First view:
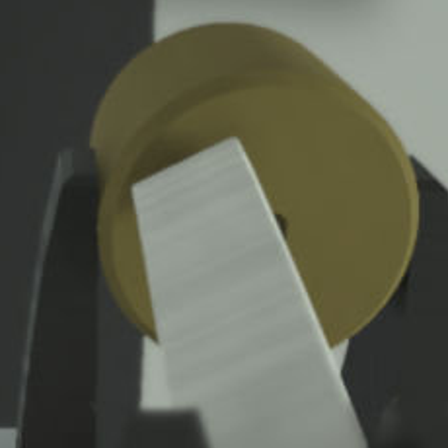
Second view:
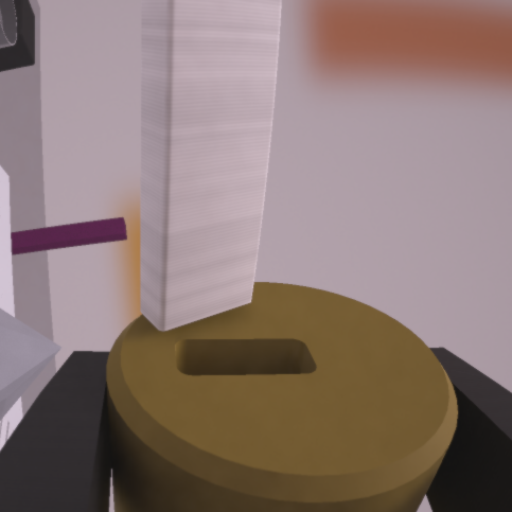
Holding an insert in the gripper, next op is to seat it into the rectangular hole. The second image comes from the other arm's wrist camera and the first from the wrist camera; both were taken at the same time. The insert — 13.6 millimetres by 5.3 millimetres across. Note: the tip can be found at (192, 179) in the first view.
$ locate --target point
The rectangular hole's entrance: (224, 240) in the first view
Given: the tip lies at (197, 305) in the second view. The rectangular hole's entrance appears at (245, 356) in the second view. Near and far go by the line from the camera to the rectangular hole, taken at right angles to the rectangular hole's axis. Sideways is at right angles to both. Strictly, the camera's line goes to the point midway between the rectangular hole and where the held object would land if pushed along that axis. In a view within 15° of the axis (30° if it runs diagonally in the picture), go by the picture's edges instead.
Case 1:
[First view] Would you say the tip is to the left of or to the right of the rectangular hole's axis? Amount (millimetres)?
Left, 0.9 mm
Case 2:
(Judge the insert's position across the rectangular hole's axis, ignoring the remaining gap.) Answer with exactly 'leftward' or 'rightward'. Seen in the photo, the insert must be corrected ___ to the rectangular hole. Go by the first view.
rightward
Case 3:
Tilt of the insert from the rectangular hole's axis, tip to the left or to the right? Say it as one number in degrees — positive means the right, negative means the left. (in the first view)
2
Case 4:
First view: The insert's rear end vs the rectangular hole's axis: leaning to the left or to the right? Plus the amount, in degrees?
Left, 2°
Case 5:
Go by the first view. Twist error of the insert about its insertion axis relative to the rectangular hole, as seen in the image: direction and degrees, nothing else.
counterclockwise 29°
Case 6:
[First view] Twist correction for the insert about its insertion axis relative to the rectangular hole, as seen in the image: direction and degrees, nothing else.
clockwise 29°
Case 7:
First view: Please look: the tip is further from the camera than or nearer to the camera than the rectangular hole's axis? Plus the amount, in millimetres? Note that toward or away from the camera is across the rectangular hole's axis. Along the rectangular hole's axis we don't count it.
Nearer, 9.7 mm
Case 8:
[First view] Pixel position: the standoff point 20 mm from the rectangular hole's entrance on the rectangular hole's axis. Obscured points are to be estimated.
(255, 320)
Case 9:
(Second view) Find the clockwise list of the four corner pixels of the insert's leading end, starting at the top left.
(138, 309), (228, 282), (253, 301), (160, 332)
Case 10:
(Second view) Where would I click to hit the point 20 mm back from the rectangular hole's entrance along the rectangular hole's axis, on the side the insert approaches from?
(263, 176)
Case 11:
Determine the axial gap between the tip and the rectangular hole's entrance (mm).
1.8 mm
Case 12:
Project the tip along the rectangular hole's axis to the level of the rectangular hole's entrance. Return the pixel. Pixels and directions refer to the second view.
(196, 318)
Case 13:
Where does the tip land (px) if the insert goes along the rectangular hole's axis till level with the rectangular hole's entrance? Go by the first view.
(190, 174)
